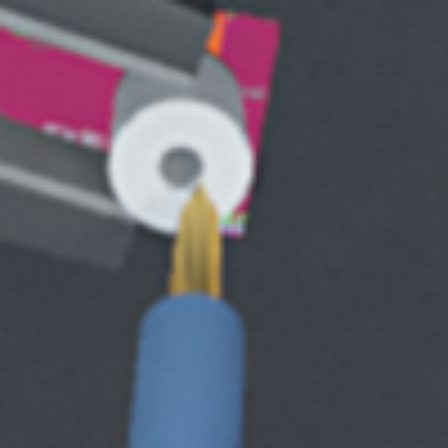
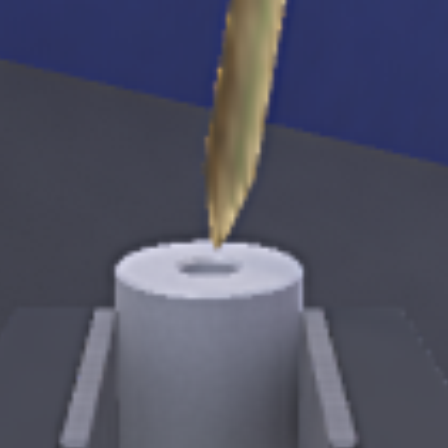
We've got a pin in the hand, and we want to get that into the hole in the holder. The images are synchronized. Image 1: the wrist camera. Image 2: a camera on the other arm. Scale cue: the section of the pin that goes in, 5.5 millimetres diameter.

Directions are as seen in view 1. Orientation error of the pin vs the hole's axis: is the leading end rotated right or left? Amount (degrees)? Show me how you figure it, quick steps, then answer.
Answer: Leading end at (201, 184)
50 mm back along its center line: (186, 431)
If it were straight, that would be at (214, 377)
The difference has a component of 31.5 px left
At about 9.41 px/mm, that's 31.5 / 9.41 = 3.3 mm
Its rear end leans asin(3.3 / 50) = 4° that way, so its leading end points right
Answer: 4 deg right
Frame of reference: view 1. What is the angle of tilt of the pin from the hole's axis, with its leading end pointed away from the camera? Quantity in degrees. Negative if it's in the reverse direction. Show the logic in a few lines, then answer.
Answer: If it were straight, the pin would be seen about 24° from end-on
It's seen about 32° from end-on
Its rear end leans 32 - 24 = 8° farther from the camera, so its leading end points closer to the camera
Answer: -8
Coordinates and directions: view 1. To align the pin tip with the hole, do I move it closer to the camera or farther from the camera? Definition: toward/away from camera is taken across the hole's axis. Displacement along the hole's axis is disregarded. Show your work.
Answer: View 1: leading end at (201, 184), hole at (180, 168)
View 2: leading end at (216, 248), hole at (208, 265)
Let g be the gap along the axis, d the offset away from view 1's camera, and s the offset to the right in view 1
s ≈ 2.6 mm
In view 1 it looks 2.2 mm out along the axis: 0.39 g + 0.92 d - 0.02 s = 2.2
In view 2 it looks 1.9 mm out along the axis: 0.96 g + 0.12 d + 0.26 s = 1.9
Solving: g = 1.0 mm, d = 2.0 mm
Answer: Closer
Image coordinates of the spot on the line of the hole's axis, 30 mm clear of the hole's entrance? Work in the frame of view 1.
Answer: (185, 270)
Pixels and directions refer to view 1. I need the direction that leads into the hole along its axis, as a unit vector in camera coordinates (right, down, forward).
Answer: [-0.02, -0.49, 0.87]
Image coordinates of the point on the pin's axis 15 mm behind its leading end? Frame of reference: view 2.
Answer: (239, 108)
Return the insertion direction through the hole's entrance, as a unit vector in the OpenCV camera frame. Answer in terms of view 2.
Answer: [0.00, 0.97, 0.23]
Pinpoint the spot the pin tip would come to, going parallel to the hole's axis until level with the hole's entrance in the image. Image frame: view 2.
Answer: (216, 256)
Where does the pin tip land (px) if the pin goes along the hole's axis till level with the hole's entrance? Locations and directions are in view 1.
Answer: (200, 181)
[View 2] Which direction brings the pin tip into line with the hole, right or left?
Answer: Left
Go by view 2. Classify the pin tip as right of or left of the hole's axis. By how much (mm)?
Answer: 0.8 mm right
